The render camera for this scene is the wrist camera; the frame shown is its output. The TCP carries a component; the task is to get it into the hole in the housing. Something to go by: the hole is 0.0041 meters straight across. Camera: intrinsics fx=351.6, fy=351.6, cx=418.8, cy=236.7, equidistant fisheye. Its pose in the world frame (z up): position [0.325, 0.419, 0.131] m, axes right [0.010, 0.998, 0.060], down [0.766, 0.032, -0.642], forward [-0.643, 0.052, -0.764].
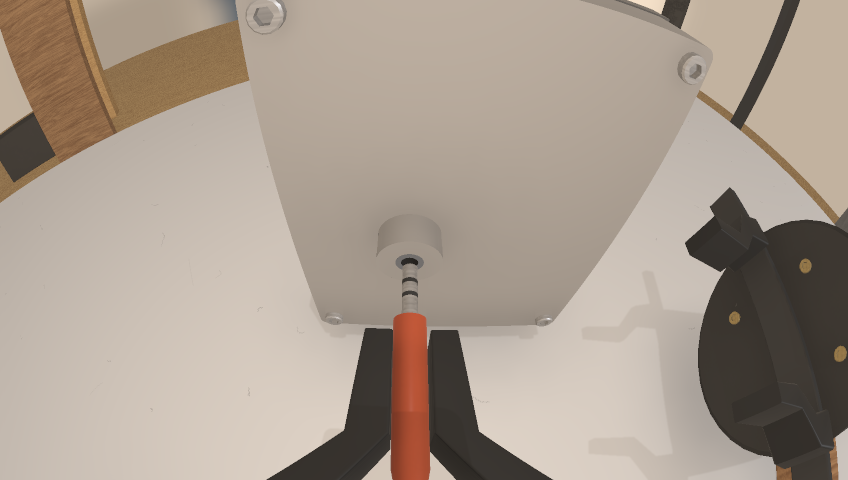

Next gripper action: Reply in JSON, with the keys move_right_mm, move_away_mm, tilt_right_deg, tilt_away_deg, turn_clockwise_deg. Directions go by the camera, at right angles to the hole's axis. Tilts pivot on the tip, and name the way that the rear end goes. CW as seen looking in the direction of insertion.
{"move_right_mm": -0.1, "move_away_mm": 0.1, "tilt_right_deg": 0, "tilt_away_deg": 0, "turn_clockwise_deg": 0}

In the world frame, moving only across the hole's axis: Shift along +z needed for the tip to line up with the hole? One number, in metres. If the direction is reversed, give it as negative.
-0.0001

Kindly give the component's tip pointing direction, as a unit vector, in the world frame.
[-1.00, 0.00, 0.00]

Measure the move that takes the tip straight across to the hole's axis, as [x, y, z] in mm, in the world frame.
[0.0, -0.1, -0.1]

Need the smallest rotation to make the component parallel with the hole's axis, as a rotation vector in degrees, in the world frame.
[0, 0, 0]
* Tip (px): [409, 266]
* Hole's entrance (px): [409, 262]
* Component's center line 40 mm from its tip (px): [410, 444]
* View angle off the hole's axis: 54°
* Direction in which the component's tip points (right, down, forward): [-0.01, -0.77, 0.64]
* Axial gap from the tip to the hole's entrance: 0.0011 m
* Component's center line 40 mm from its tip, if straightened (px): [409, 444]
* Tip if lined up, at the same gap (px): [409, 266]
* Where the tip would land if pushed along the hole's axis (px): [410, 262]
